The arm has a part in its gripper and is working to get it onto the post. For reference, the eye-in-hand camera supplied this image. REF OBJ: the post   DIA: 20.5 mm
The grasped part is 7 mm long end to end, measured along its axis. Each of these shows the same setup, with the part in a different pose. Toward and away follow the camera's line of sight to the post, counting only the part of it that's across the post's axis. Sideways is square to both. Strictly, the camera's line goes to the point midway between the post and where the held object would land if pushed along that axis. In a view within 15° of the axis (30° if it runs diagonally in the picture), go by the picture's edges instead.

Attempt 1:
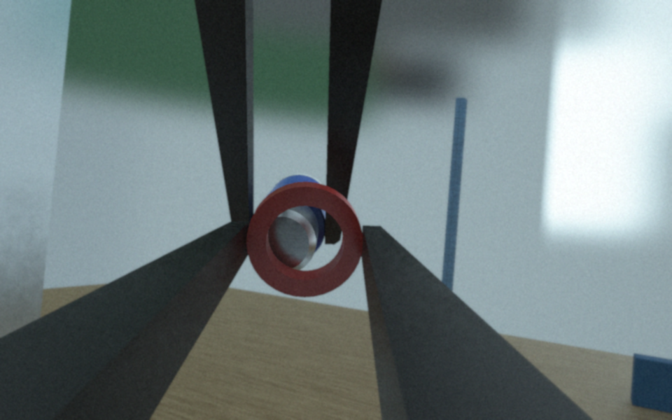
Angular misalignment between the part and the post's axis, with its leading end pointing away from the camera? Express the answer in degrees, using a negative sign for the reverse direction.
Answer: -2

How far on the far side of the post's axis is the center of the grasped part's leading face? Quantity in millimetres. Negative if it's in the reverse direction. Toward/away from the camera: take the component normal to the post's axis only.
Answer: -5

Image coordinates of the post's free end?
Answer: [281, 243]

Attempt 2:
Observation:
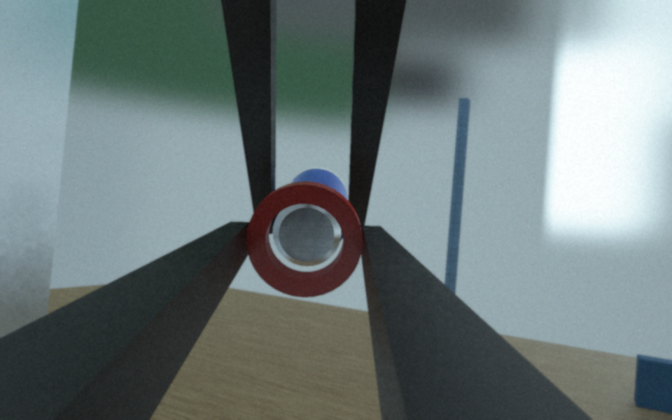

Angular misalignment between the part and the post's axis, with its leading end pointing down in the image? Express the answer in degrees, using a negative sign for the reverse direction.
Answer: 0

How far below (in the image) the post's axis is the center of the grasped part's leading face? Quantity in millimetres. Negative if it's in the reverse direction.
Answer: 0

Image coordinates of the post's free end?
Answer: [306, 235]

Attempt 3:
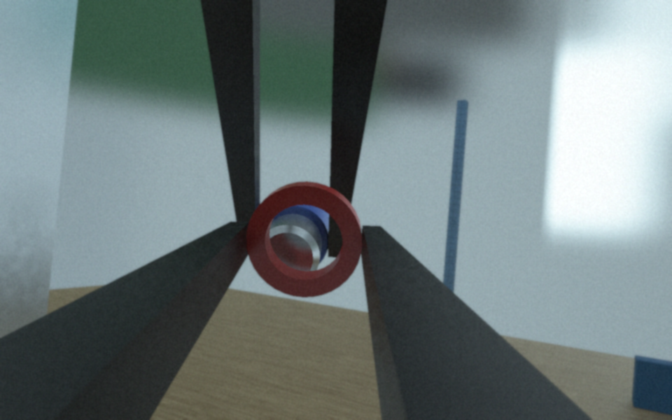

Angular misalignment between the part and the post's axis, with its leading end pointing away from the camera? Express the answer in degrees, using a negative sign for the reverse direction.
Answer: -2

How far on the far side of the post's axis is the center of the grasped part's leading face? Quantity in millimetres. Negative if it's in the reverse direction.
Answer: -11

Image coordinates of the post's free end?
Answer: [286, 258]

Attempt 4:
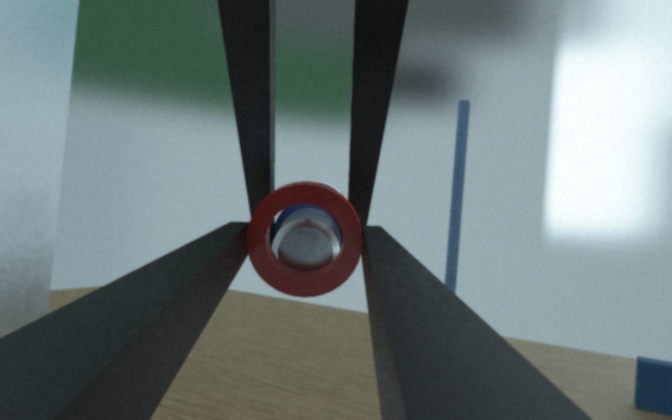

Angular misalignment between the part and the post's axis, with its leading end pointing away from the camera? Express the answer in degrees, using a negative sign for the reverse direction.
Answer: 0

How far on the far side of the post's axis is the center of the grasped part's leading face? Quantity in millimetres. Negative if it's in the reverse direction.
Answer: -5

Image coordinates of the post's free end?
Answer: [305, 253]

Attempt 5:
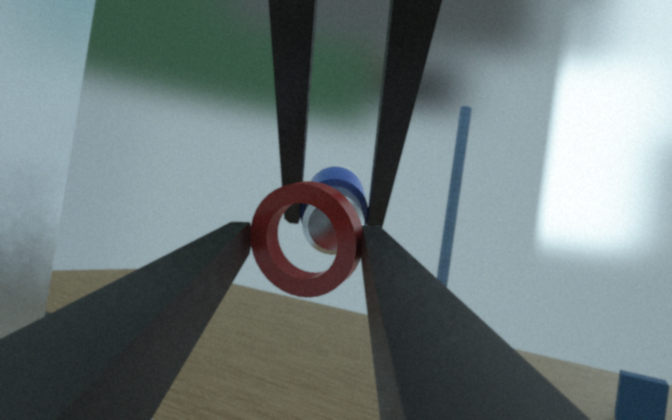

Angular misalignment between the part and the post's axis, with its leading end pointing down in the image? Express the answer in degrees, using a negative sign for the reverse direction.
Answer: 2

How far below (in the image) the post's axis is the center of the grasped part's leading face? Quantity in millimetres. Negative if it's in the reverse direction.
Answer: -1

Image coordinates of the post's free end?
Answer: [333, 226]

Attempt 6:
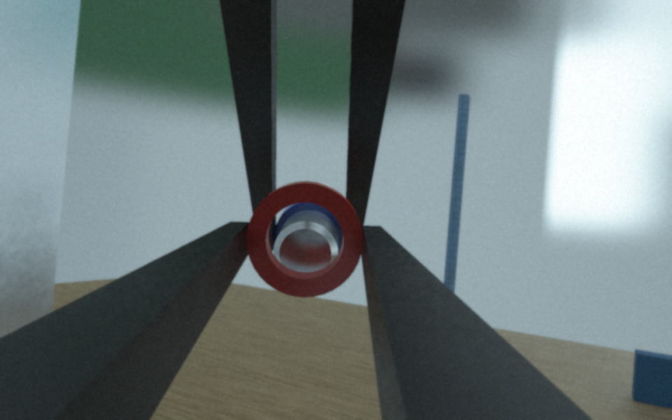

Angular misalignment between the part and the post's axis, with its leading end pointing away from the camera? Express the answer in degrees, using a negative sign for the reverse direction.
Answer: 4

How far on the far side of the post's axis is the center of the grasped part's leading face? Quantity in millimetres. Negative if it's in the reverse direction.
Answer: -8

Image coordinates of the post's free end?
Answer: [305, 254]
